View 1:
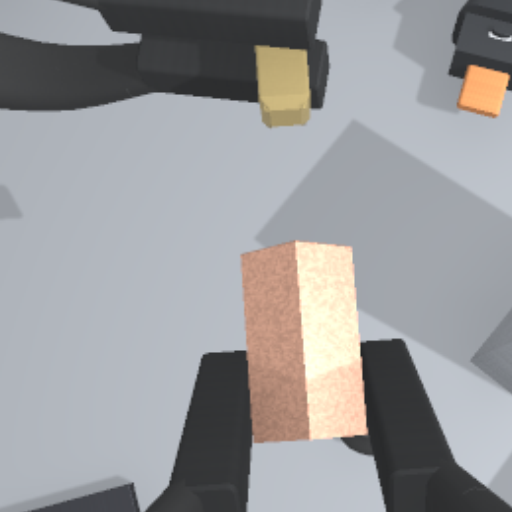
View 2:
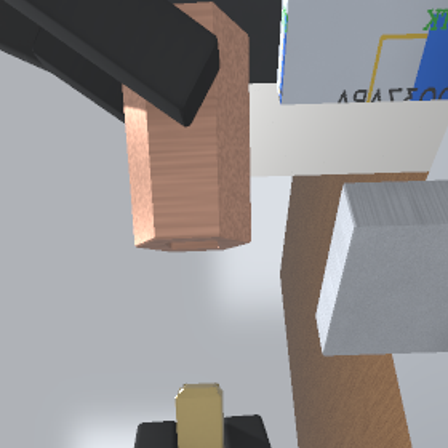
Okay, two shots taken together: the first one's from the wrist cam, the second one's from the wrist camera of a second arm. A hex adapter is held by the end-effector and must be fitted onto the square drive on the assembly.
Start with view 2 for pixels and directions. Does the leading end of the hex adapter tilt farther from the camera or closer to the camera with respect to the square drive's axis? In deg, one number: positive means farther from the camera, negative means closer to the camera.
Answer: 0

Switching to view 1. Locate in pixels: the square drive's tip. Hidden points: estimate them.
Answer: (286, 118)

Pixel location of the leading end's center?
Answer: (296, 258)

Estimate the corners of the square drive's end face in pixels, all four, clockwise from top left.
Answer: (264, 108), (306, 105), (306, 126), (267, 129)

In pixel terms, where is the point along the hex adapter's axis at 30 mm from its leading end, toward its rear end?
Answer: (308, 418)

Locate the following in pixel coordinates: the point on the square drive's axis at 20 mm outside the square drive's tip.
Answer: (293, 219)

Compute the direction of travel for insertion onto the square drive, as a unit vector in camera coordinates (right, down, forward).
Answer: [-0.08, -0.99, 0.08]

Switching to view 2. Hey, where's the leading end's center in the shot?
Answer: (192, 245)

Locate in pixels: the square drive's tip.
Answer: (199, 385)

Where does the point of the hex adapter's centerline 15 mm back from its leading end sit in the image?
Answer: (188, 158)

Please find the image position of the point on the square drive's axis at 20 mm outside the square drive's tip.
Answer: (194, 286)

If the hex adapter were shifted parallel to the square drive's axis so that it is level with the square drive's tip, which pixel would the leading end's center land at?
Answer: (199, 385)

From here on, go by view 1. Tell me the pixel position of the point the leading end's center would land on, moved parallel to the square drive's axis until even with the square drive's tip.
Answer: (286, 118)

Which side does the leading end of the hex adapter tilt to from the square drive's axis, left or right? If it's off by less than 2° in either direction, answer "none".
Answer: none
